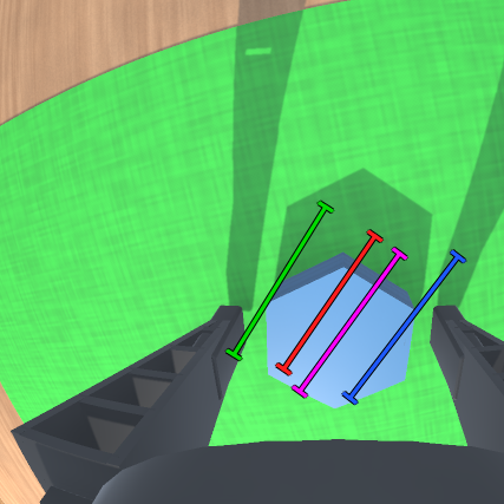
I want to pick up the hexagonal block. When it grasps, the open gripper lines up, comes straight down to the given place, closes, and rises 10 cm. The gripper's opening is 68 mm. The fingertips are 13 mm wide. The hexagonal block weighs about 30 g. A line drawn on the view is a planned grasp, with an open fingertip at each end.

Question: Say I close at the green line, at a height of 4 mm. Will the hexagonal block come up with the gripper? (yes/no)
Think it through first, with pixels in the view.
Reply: Open fingertips: (233, 354) and (325, 206)
Way in: clear.
The fingers overlap it by 12 mm from their tips.
They meet a corner or a slope.
That's too steep for friction to hold.
Answer: no
